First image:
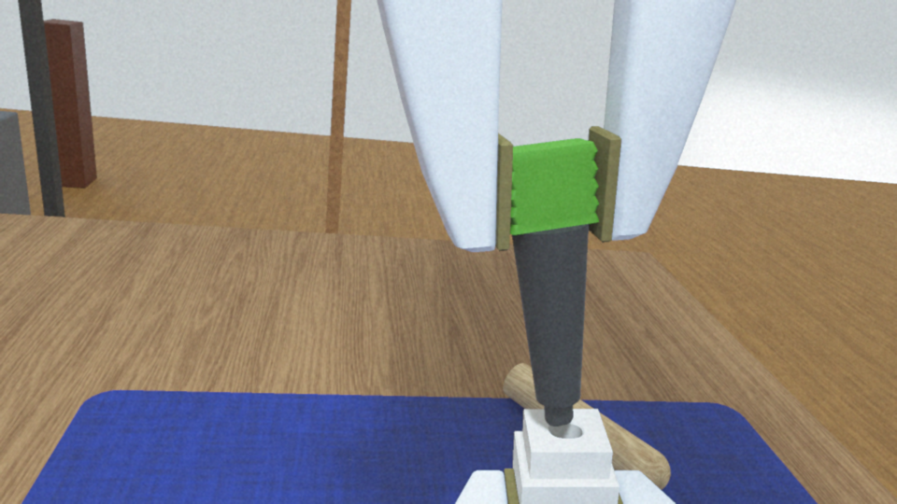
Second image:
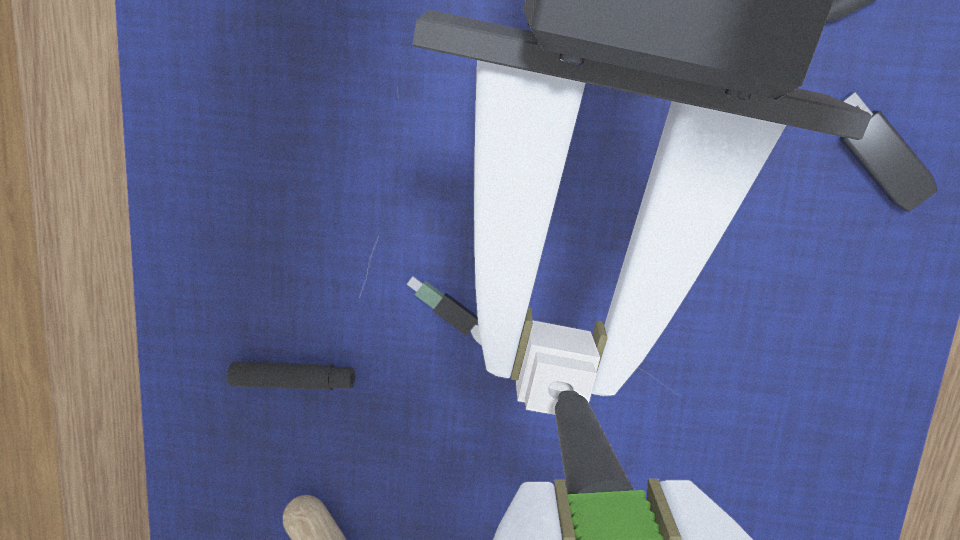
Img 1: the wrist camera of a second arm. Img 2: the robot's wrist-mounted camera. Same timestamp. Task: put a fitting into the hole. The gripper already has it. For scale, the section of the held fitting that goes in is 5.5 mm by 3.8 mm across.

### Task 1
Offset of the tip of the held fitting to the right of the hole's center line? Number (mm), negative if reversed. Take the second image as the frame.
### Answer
1.4

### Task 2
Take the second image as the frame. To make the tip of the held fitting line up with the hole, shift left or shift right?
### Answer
Left

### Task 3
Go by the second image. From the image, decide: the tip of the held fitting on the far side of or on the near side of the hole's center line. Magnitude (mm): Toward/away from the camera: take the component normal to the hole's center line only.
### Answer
Far side, 0.5 mm

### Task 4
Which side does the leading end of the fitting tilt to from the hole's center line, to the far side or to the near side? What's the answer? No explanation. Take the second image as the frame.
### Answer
Near side

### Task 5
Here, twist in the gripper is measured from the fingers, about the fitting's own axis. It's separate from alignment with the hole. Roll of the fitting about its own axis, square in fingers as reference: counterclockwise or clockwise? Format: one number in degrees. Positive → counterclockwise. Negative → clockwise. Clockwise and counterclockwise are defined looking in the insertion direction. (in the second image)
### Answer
0

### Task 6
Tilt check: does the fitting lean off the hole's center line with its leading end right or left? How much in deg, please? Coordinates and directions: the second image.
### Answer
Left, 3 degrees

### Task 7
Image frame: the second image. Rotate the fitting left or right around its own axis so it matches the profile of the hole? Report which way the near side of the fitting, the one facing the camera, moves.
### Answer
Right

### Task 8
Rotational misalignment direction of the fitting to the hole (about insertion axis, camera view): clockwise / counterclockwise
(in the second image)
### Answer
counterclockwise
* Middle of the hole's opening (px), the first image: [566, 429]
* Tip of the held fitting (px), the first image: [559, 421]
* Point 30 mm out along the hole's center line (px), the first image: [577, 285]
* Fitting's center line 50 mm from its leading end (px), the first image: [545, 156]
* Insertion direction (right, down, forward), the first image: [0.00, 0.93, 0.38]
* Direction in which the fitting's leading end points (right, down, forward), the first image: [0.09, 0.95, 0.30]
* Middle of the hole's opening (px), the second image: [561, 391]
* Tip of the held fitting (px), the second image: [568, 396]
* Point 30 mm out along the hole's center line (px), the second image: [576, 459]
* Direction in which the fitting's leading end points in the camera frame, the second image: [-0.07, -0.39, 0.92]
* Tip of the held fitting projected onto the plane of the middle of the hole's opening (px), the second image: [567, 392]
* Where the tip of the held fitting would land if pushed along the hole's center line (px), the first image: [558, 430]
